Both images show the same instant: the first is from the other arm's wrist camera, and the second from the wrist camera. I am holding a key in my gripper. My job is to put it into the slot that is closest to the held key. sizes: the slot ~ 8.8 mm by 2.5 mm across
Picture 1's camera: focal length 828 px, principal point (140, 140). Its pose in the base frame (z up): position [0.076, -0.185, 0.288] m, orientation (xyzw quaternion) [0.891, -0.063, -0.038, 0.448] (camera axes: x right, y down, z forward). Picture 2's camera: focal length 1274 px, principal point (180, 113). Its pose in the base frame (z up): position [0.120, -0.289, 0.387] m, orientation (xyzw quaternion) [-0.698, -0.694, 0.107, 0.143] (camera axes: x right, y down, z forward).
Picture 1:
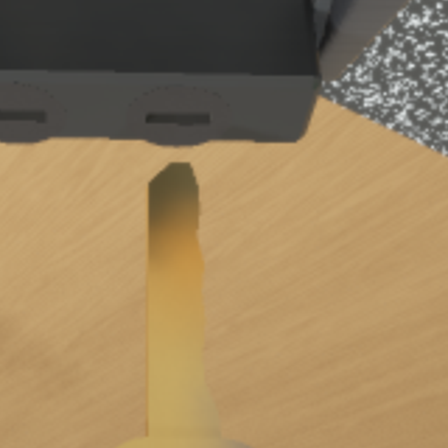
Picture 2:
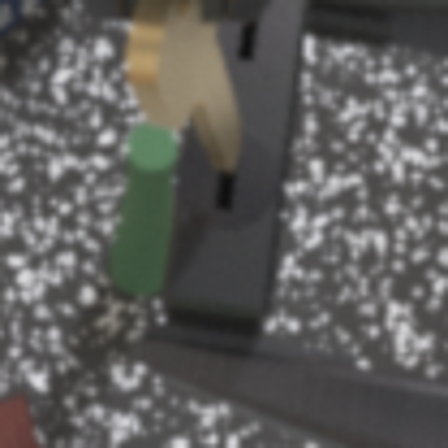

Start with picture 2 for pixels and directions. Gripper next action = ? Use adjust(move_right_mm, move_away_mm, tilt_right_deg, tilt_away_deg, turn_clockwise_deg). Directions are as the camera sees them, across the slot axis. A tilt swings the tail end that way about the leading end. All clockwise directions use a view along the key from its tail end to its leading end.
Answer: adjust(0.0, -0.1, 9, 0, -7)
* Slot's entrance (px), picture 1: (178, 118)
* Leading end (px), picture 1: (179, 165)
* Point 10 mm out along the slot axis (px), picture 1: (180, 182)
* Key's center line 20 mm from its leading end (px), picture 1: (181, 318)
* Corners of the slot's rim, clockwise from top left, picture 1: (146, 112), (212, 113), (210, 124), (145, 122)
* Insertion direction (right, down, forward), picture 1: [0.01, -0.83, 0.55]
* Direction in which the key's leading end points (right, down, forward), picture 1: [0.00, -0.91, 0.42]
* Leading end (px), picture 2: (228, 161)
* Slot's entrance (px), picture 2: (227, 179)
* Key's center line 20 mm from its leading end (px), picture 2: (209, 105)
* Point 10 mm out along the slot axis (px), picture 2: (229, 156)
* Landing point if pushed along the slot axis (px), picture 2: (226, 179)
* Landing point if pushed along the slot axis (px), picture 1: (178, 118)
